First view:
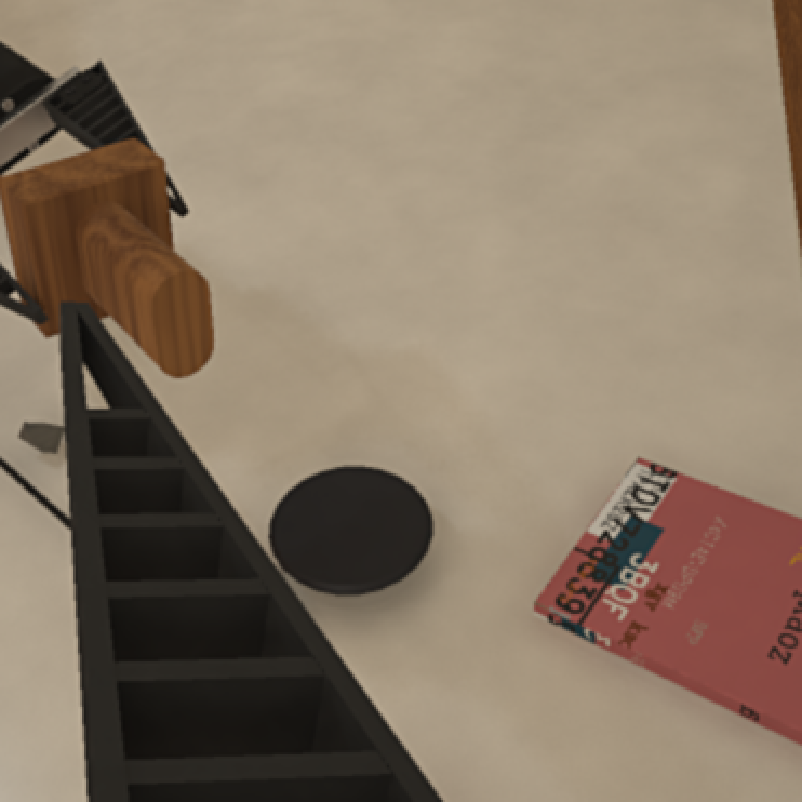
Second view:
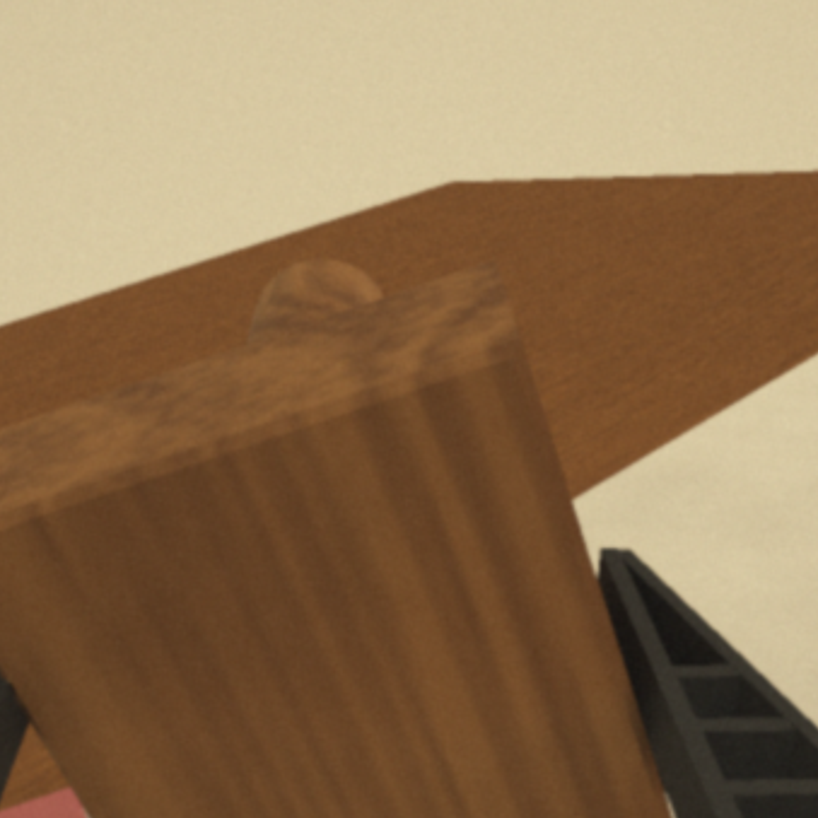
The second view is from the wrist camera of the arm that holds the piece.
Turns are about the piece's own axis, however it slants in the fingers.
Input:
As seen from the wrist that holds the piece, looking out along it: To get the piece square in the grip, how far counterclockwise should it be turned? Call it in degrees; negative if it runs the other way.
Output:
-21
